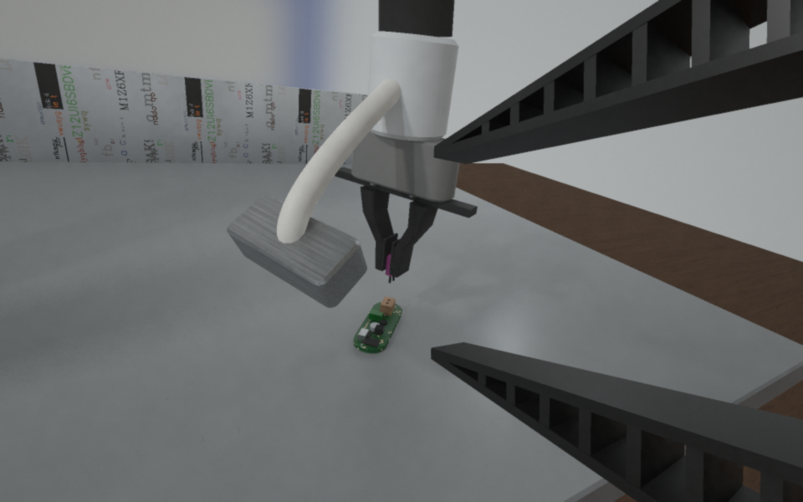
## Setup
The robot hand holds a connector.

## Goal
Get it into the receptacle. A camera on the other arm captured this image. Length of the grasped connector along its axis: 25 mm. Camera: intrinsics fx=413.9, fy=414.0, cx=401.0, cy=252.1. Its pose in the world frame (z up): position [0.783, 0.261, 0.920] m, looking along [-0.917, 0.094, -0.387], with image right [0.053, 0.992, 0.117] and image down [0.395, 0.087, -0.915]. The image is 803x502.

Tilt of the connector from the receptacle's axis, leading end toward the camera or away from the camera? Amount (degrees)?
Hard to tell from this view: somewhere between 13 degrees toward and 20 degrees away. I'd look again from closer, or from another side.

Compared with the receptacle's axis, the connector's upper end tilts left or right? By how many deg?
Can't tell exactly from this view: probably between 27 degrees left and 6 degrees right. A closer look or another angle would help.

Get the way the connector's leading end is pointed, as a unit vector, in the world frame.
[-0.05, 0.02, -1.00]

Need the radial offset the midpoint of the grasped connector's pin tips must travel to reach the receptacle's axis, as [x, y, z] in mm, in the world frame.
[0.7, -0.7, 0.0]

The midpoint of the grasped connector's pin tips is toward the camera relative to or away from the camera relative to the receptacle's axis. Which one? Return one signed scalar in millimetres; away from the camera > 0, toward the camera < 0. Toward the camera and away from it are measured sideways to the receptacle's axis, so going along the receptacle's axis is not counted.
+0.8

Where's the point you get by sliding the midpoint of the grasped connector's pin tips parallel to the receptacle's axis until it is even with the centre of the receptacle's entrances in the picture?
(389, 301)

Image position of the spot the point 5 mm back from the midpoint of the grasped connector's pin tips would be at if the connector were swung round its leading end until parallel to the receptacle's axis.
(392, 276)

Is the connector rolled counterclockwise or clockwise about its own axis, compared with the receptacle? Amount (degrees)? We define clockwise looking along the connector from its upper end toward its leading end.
Hard to tell from this view: probably between 50 degrees clockwise and 7 degrees counterclockwise. I'd look again from closer, or from another side.

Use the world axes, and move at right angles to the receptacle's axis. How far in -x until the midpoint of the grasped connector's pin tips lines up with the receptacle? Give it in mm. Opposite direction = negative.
-0.7

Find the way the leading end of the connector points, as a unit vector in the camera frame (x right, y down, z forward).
[-0.10, 0.89, 0.44]

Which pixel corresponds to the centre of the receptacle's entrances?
(388, 301)

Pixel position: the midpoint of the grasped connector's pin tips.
(391, 281)
